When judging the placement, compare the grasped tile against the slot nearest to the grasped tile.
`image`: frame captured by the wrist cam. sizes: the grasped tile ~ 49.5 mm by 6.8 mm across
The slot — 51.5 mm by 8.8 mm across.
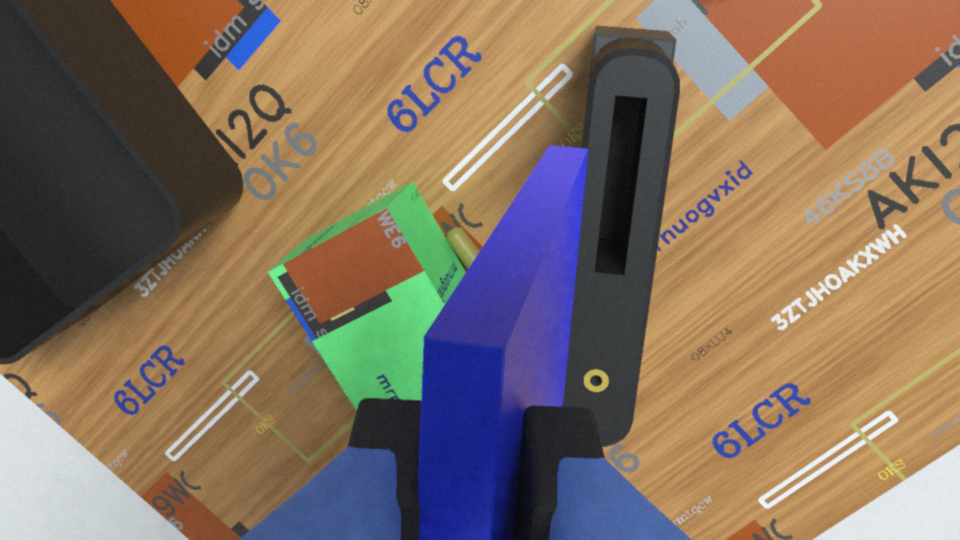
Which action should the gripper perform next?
Swing the grasped tile's back end 3° to the right, pivoting on its tip. Move the grasped tile 13 mm to the right and 4 mm toward the bottom of the picture. Then guide it straight in.

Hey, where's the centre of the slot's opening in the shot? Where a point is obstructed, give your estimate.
(620, 188)

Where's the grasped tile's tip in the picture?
(556, 278)

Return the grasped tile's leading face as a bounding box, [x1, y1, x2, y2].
[528, 145, 588, 399]

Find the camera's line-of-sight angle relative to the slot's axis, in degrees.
14°

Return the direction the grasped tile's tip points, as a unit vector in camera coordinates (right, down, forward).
[0.19, -0.31, 0.93]

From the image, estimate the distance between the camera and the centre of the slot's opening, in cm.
24.6 cm

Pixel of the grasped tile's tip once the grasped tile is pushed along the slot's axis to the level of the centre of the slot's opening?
(575, 174)

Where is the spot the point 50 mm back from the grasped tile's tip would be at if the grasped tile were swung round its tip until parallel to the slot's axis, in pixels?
(534, 404)

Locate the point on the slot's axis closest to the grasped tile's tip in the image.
(625, 300)

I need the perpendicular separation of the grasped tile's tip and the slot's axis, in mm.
13 mm
